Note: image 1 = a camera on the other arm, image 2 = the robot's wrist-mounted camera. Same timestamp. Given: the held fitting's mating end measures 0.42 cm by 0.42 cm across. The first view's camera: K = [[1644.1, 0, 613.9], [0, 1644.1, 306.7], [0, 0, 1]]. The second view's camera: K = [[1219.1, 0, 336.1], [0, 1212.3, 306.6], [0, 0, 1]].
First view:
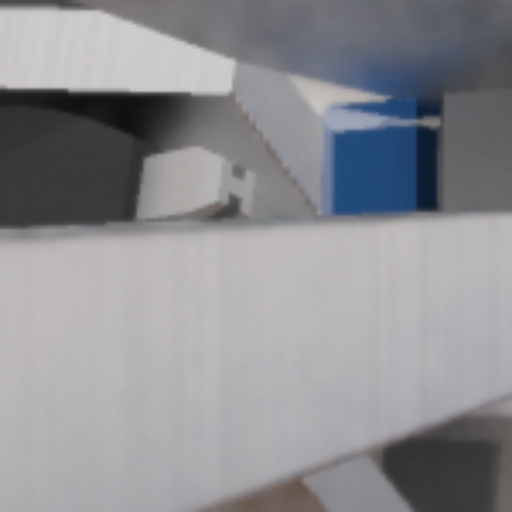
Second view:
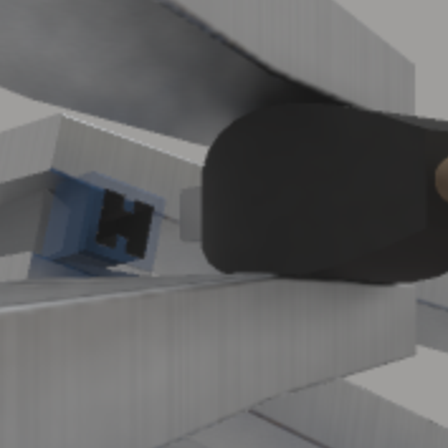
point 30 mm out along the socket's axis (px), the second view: (354, 156)

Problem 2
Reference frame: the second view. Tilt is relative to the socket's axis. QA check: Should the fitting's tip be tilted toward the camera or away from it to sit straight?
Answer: The tip should be tilted 3° toward the camera.

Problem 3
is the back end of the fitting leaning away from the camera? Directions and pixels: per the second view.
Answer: no
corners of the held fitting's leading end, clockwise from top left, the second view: (179, 200), (208, 202), (208, 236), (179, 234)
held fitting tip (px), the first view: (236, 187)
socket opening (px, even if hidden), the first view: (360, 176)
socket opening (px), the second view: (125, 224)
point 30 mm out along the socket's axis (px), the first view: (20, 197)
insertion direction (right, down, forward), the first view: [0.86, -0.01, -0.52]

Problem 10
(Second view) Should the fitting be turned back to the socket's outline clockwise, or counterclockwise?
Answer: clockwise

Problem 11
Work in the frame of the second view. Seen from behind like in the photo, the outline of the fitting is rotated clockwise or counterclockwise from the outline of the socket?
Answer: counterclockwise

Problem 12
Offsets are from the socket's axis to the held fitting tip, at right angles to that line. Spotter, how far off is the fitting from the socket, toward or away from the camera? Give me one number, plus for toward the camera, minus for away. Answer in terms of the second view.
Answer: -1.1 mm

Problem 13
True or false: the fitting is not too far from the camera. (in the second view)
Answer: False

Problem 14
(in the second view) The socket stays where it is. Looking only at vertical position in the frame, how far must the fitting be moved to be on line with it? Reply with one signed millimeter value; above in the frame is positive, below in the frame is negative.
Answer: +1.1 mm
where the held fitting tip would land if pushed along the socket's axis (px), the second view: (139, 233)

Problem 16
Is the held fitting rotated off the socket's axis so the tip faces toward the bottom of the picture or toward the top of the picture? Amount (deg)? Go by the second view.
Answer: 4 degrees up

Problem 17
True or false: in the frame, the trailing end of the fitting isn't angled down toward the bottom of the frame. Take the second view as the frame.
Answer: False
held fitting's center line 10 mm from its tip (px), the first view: (121, 208)
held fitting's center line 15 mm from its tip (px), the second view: (306, 203)
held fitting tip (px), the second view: (193, 218)
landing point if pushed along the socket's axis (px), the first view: (343, 180)

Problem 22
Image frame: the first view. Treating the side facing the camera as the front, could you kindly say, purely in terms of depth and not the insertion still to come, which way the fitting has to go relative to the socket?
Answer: Toward the back

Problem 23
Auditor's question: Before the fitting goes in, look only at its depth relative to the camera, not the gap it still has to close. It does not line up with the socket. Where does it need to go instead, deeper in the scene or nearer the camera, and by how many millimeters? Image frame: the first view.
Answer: Deeper in the scene, 1.6 mm
